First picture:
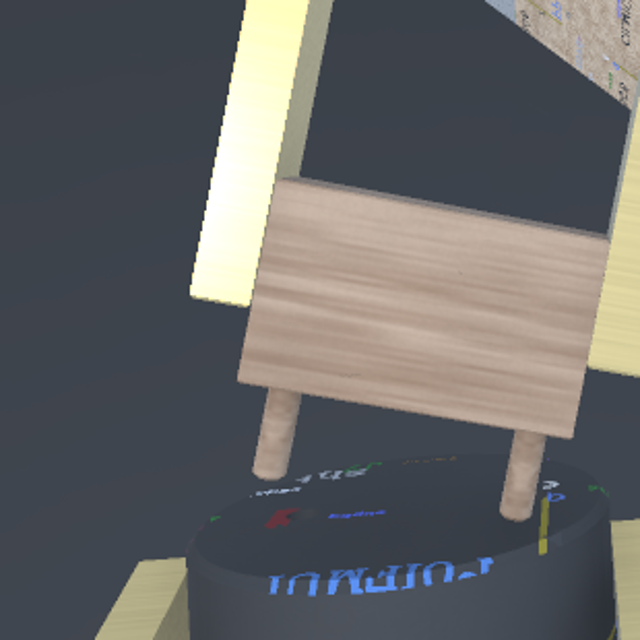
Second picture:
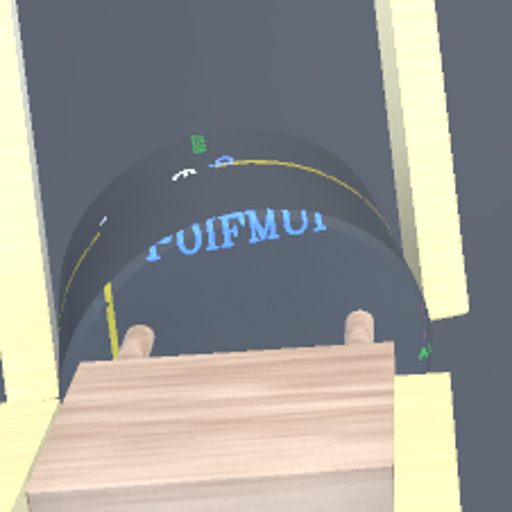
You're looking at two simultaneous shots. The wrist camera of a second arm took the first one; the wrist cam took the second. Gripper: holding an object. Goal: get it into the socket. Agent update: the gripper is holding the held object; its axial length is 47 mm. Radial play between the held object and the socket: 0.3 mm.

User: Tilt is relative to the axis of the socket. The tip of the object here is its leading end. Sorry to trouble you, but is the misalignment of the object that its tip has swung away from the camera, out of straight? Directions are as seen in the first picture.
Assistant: Yes

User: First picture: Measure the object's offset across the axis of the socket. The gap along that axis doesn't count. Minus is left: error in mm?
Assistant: -4.1 mm

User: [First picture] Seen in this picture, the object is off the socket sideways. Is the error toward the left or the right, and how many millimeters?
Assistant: Toward the left, 4.1 mm

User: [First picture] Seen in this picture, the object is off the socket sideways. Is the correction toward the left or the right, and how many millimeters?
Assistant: Toward the right, 4.1 mm

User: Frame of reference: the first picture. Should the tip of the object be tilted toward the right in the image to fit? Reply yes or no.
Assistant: yes

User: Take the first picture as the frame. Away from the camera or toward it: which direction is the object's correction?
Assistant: Away from the camera.
